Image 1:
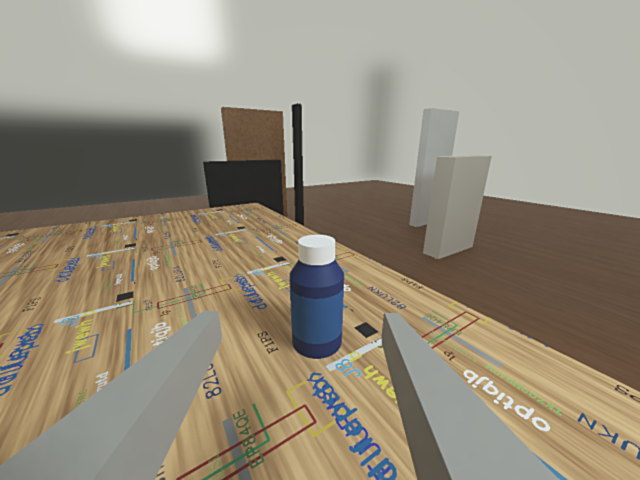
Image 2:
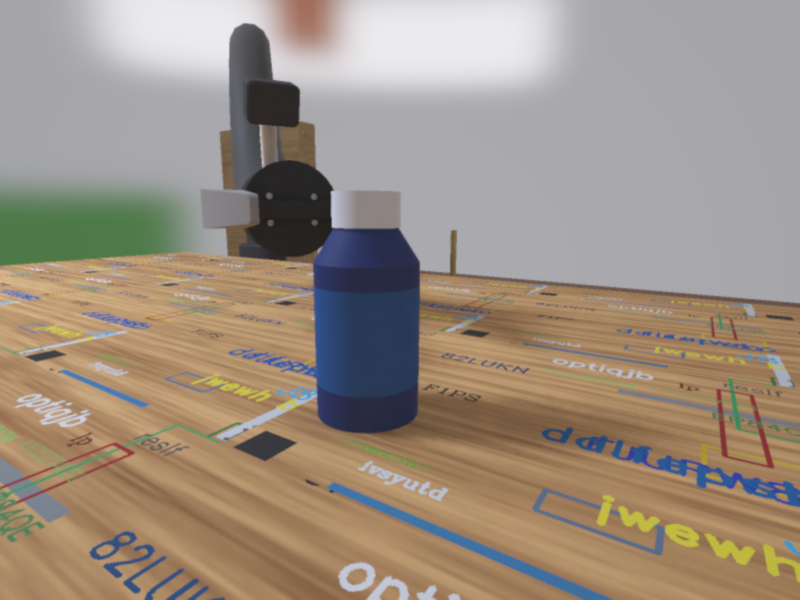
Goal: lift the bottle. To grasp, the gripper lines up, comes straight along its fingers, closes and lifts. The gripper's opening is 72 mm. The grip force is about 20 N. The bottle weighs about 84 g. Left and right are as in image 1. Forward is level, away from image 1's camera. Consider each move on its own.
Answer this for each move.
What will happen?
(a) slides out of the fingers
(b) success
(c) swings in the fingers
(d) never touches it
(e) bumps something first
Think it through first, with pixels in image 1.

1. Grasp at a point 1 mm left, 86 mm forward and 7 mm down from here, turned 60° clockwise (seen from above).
Open fingertips: (289, 245) and (333, 279)
Their height above the table: 79 mm
Way in: clear.
The fingers overlap it by 10 mm from their tips.
They meet a corner or a slope.
That's too steep for friction to hold.
Answer: a

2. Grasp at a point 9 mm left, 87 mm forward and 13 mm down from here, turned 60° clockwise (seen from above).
Open fingertips: (279, 250) and (319, 286)
Their height above the table: 74 mm
Way in: clear.
The fingers overlap it by 6 mm from their tips.
They meet a corner or a slope.
That's too steep for friction to hold.
Answer: a
